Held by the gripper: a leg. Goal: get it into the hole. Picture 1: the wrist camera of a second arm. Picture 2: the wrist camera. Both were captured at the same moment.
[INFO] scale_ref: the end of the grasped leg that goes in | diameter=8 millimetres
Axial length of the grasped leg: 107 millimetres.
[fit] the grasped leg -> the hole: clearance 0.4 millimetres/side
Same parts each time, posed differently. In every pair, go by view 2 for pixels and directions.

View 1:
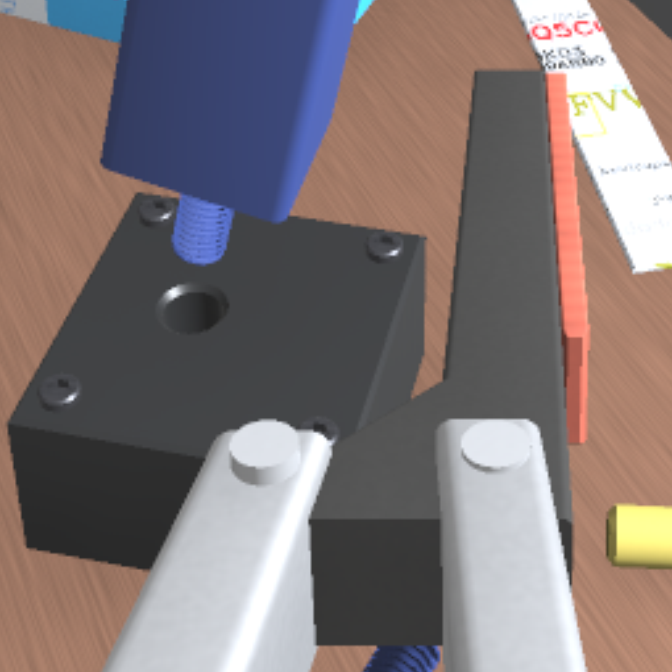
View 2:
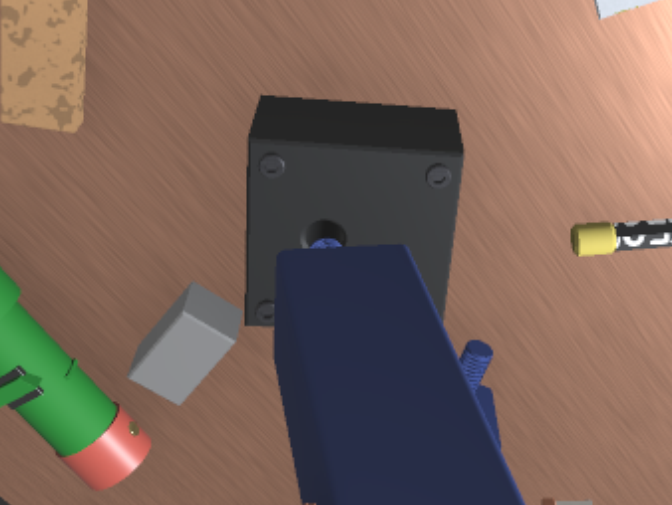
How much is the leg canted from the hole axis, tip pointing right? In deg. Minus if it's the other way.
-12
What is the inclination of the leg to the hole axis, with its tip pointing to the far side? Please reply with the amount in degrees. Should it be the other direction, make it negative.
2

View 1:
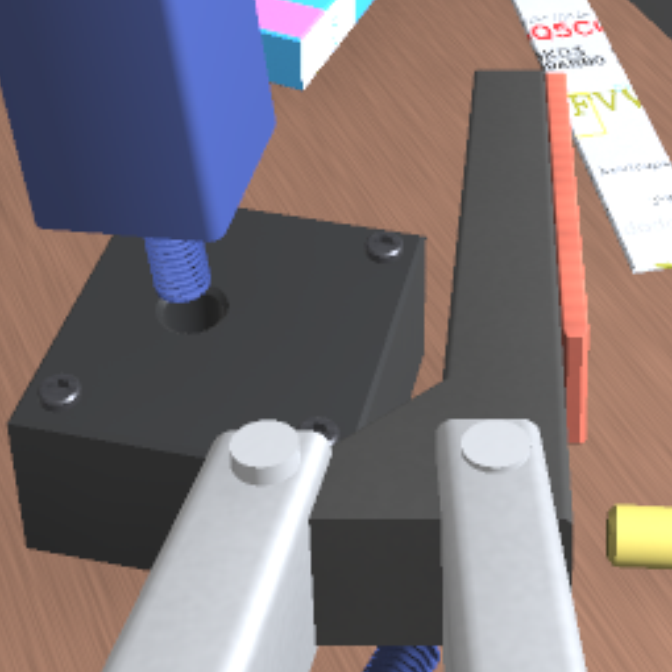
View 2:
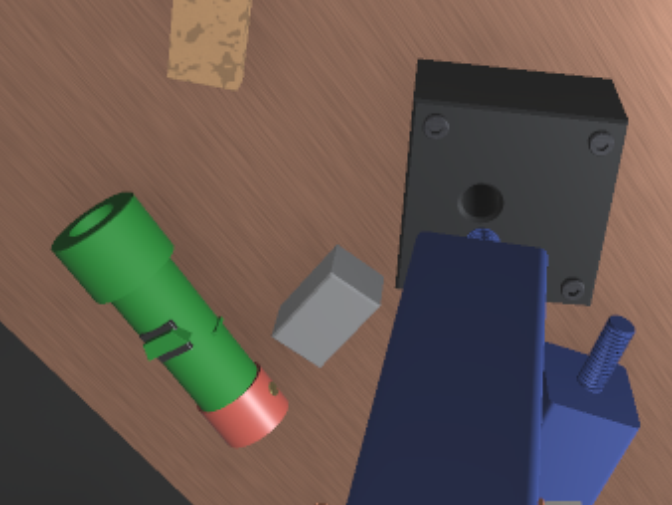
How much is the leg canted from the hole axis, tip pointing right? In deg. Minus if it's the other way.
6

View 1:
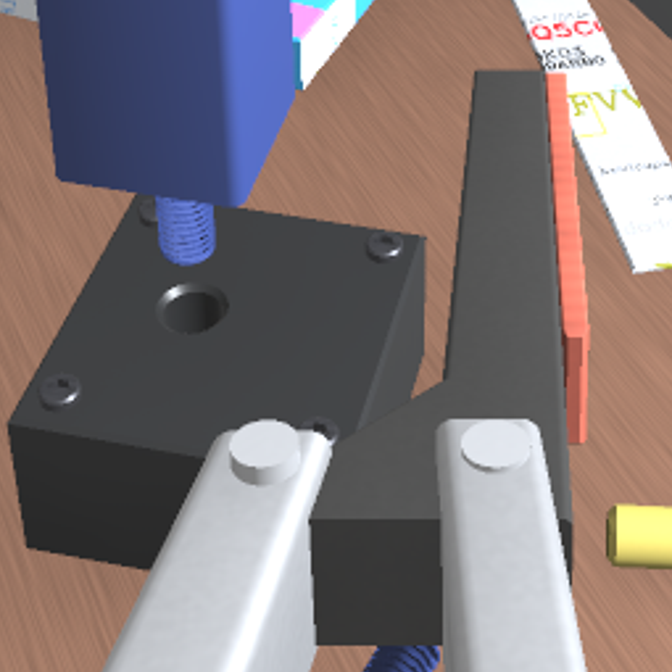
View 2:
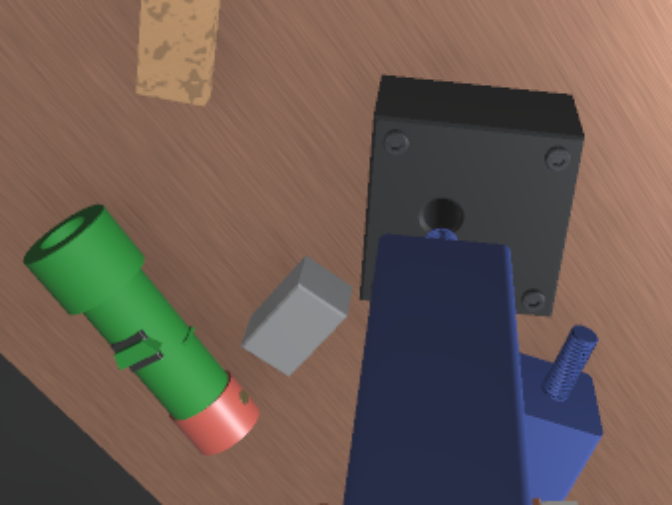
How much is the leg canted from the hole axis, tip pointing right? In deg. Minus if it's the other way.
0
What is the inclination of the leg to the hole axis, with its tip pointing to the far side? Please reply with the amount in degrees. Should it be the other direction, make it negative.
0

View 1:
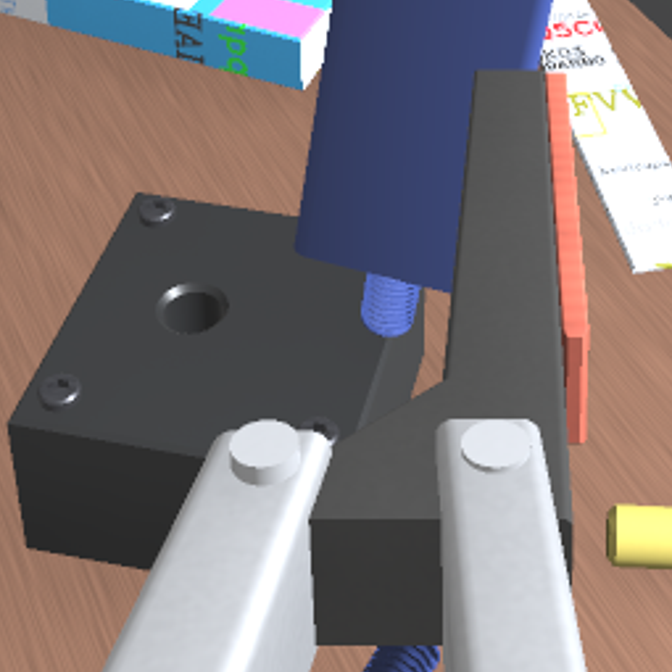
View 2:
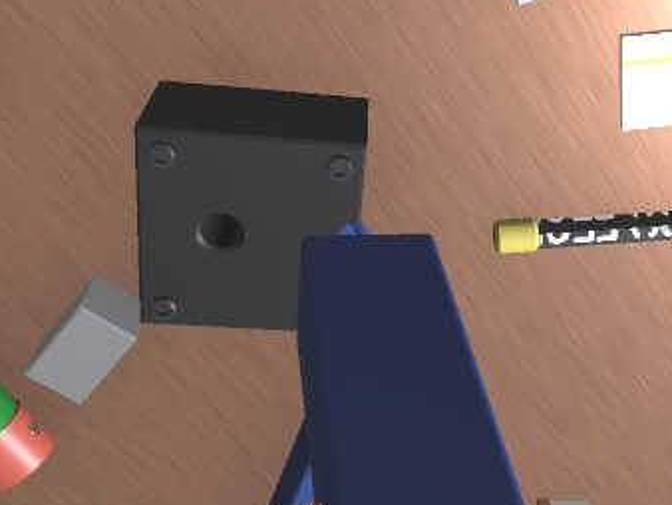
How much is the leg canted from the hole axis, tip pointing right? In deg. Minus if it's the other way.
-8

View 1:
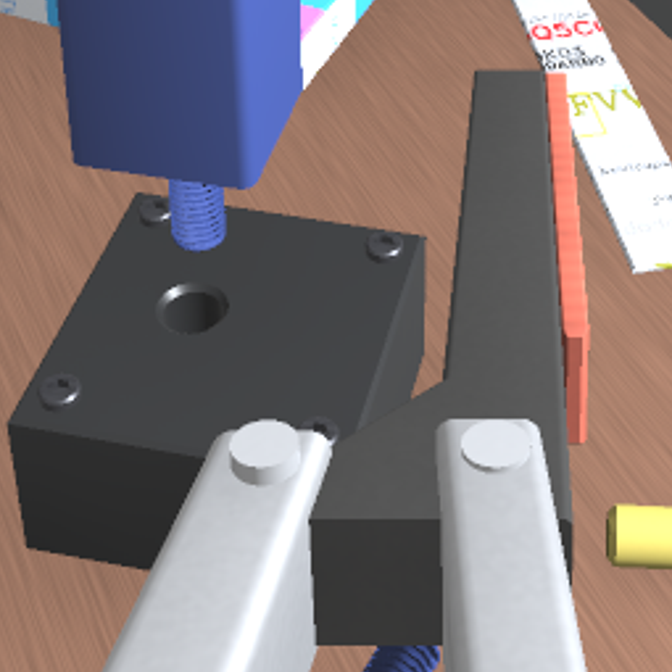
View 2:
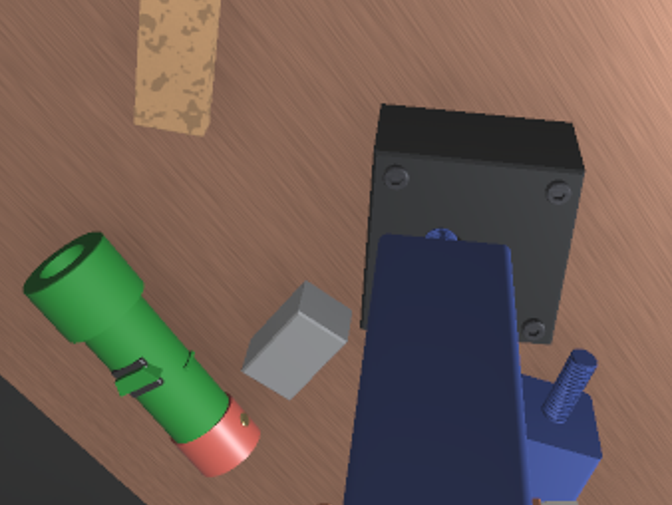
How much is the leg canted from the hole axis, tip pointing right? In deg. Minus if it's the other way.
0
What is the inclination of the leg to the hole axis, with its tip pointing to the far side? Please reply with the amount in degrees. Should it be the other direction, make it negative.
2

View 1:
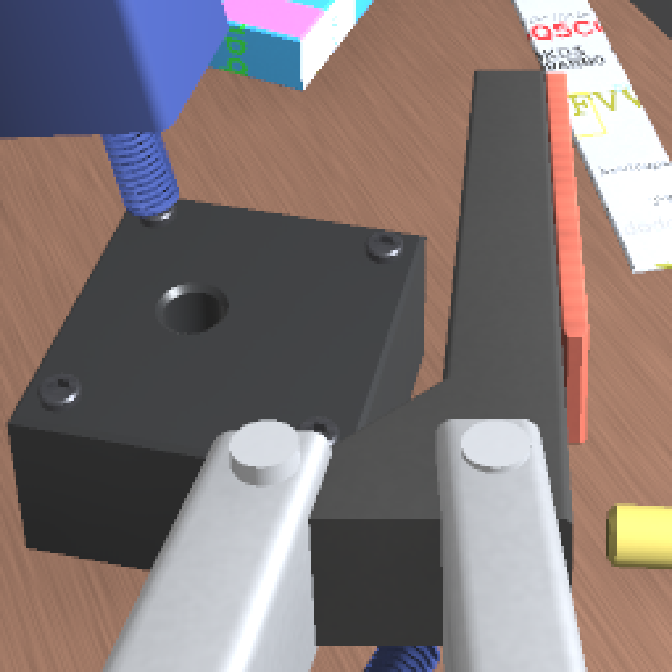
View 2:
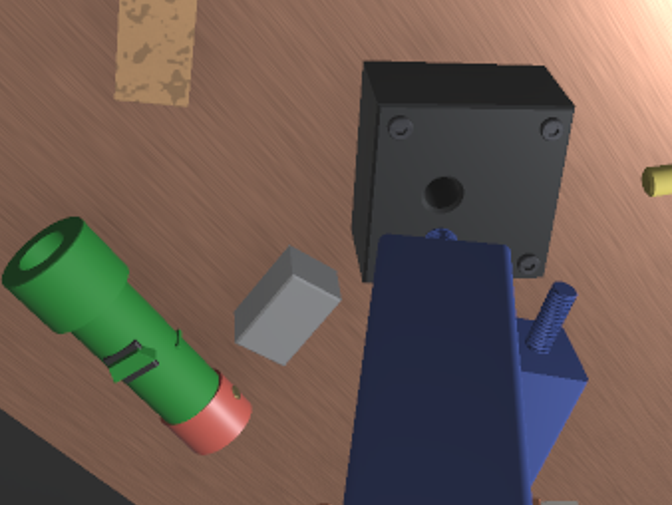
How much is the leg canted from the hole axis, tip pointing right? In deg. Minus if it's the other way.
11
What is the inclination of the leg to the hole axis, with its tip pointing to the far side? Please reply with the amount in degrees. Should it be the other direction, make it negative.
6
